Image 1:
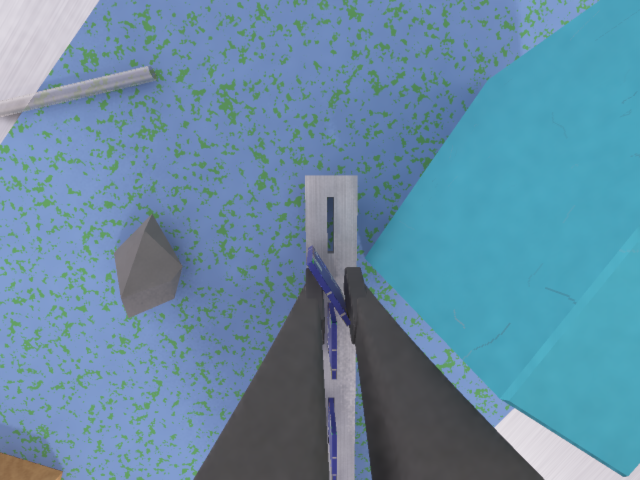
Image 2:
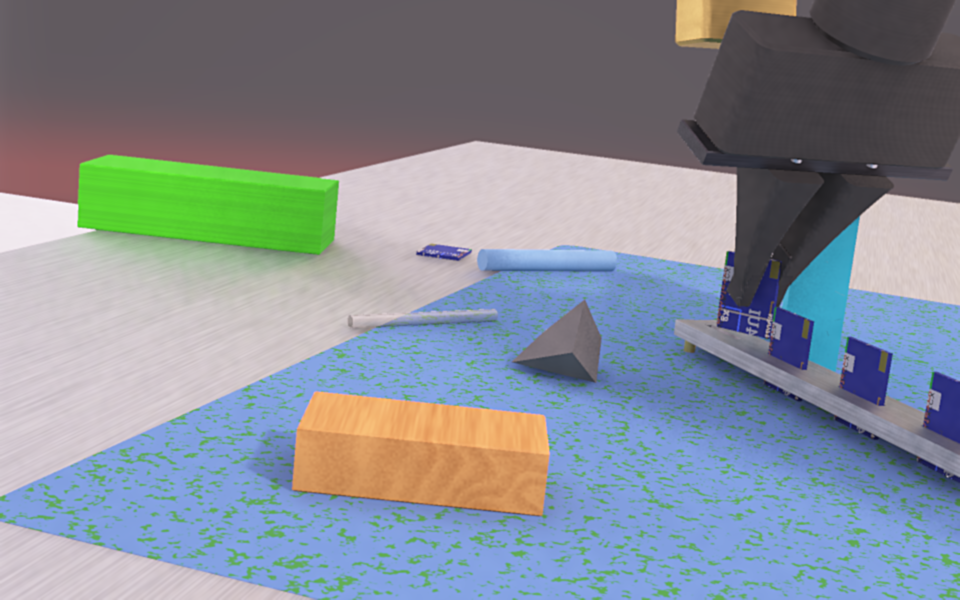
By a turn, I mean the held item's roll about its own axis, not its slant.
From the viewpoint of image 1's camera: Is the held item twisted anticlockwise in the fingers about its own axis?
yes
